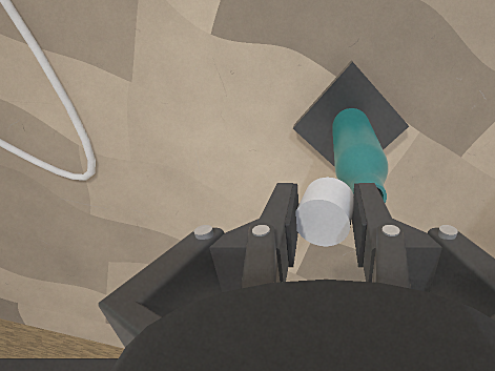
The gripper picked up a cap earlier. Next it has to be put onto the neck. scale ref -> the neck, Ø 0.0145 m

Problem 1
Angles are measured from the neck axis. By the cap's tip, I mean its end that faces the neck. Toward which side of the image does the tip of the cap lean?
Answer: Right

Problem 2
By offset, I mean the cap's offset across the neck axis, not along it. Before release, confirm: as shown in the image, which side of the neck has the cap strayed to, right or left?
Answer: Left

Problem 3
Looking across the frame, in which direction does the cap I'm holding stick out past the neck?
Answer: To the left.

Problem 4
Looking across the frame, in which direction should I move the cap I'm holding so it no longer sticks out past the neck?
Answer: To the right.

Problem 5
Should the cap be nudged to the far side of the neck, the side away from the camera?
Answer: Yes

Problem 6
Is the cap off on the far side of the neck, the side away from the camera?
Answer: No
